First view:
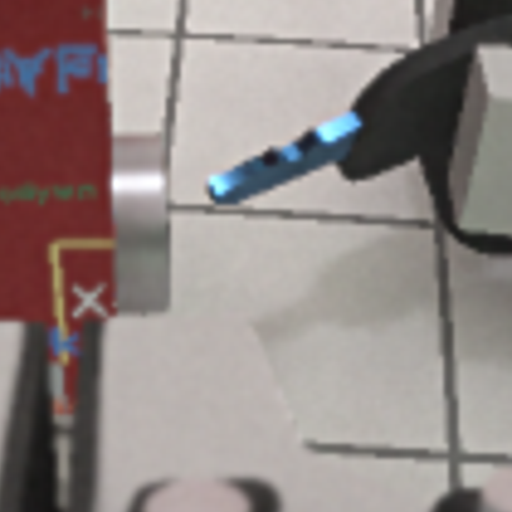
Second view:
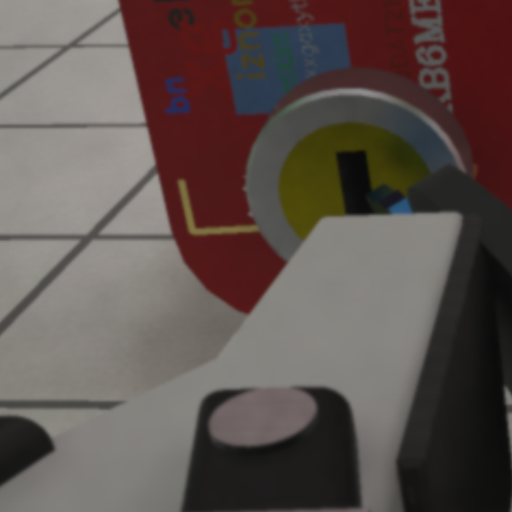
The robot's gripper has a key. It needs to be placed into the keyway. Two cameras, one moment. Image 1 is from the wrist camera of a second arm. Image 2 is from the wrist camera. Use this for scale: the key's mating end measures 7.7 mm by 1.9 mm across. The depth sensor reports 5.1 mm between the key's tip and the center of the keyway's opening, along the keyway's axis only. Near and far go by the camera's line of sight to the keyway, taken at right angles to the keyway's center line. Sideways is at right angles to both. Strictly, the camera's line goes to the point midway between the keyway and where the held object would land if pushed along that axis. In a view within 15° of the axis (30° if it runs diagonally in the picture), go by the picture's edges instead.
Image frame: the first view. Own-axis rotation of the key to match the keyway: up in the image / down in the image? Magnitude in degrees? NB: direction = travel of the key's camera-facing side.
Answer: up, 19°
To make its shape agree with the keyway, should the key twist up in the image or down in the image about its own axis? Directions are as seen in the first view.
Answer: up
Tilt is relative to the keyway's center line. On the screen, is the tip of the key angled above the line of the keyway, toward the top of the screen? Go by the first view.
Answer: No
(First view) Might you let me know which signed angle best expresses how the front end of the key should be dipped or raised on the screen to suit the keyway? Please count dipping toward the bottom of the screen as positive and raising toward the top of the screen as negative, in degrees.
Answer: -20°
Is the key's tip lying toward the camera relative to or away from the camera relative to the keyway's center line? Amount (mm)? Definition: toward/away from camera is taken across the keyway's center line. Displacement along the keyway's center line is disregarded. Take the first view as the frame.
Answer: away, 1 mm
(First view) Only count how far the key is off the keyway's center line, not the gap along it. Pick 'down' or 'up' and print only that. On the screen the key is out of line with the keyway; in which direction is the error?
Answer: up
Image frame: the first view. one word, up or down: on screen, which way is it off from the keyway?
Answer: up
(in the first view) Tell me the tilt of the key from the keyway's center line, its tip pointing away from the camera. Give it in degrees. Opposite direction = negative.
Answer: -20
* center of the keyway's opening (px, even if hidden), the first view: (166, 222)
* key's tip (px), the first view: (211, 192)
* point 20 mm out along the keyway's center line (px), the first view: (350, 218)
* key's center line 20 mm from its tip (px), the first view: (360, 130)
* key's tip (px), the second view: (380, 200)
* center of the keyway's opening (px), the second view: (357, 195)
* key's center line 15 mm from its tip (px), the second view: (451, 265)
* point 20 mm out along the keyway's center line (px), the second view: (320, 305)
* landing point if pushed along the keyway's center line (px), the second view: (387, 175)
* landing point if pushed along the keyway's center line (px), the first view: (165, 193)
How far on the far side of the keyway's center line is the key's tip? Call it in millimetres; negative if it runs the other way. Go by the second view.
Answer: -3
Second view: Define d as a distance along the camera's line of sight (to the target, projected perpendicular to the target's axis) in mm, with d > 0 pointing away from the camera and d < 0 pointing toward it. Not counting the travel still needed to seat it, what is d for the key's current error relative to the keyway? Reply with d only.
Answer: -3
